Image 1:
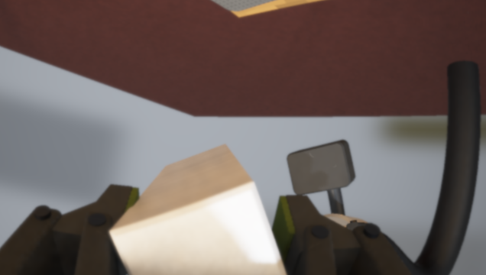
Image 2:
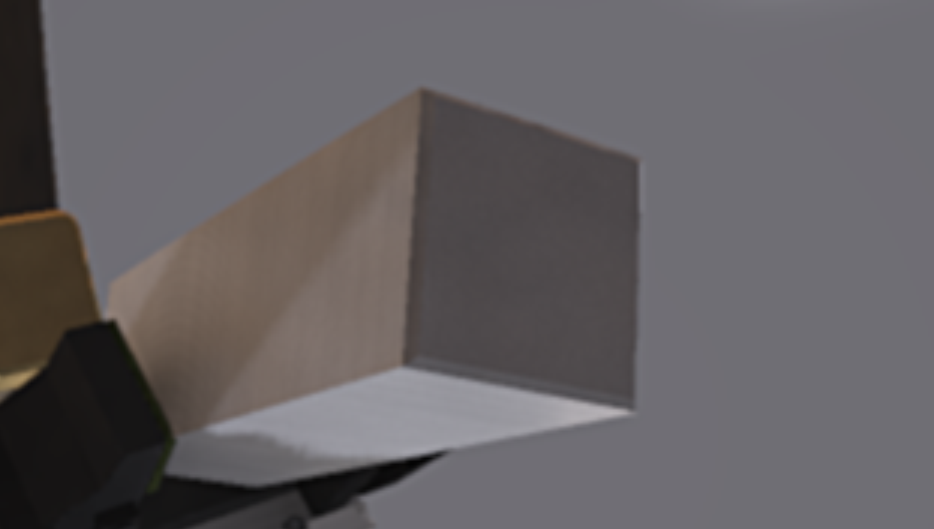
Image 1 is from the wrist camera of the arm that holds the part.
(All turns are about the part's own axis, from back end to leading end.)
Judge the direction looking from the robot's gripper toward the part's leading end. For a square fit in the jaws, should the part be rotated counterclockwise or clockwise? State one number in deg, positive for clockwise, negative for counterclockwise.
24
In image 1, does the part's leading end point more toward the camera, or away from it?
Away
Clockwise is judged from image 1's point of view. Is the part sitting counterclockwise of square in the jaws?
Yes
